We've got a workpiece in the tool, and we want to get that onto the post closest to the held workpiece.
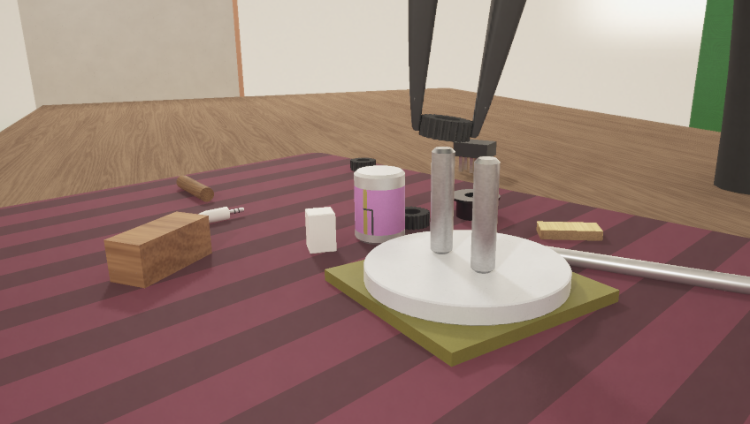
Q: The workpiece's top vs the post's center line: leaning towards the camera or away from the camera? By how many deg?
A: Away, 1 deg
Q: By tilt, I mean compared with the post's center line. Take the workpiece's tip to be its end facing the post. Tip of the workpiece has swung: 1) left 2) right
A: 1
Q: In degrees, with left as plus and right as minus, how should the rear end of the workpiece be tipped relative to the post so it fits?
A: +7°
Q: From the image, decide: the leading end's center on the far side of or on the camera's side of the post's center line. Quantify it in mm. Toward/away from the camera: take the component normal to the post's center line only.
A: Can't tell exactly from this view: probably between 13.0 mm to the camera's side and 0.0 mm. A closer look or another angle would help.
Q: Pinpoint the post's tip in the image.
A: (443, 147)
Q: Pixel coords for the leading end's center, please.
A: (444, 137)
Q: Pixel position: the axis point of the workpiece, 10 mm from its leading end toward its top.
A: (446, 118)
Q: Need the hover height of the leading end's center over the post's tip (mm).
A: 6.5 mm
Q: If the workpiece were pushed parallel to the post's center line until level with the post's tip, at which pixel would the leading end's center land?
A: (443, 149)
